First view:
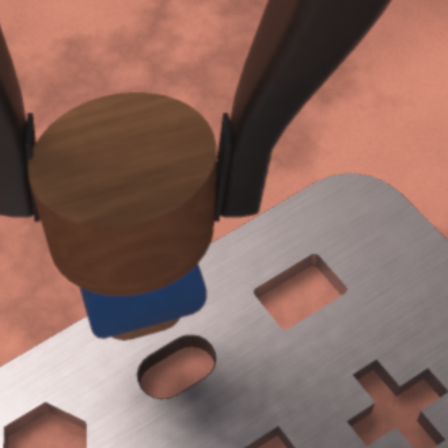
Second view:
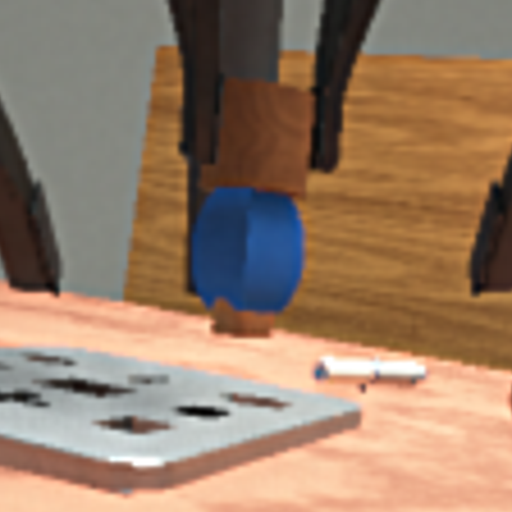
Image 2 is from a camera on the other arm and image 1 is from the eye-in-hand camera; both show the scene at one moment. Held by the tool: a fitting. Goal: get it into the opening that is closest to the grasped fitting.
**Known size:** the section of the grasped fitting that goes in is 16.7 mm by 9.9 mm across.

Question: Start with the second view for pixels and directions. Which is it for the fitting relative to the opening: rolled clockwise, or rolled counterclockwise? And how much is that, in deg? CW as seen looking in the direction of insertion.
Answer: 16.8° clockwise

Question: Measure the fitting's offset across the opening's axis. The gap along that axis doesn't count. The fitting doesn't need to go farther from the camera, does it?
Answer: No, it doesn't.

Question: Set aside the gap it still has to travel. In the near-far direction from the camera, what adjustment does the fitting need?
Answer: Move it nearer the camera.

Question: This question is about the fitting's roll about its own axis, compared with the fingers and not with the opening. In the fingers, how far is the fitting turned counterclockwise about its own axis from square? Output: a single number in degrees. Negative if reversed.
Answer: 15.0

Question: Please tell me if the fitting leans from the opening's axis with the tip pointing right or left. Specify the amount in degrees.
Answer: 3.3° right

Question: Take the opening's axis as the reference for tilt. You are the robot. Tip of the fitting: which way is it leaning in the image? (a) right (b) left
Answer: a

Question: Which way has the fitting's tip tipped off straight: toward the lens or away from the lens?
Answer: Toward the lens, by 2.7°.

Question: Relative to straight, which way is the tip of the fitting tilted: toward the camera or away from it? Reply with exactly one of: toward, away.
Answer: toward
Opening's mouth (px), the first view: (176, 366)
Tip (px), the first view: (141, 313)
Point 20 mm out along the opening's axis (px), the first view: (172, 322)
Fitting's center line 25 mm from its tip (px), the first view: (134, 256)
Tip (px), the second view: (241, 336)
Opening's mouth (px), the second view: (202, 411)
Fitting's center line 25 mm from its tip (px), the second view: (250, 229)
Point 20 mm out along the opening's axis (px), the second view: (214, 326)
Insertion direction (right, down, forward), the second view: [-0.14, 0.99, 0.04]
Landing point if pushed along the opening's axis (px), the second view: (230, 414)
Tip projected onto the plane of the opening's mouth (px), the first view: (147, 354)
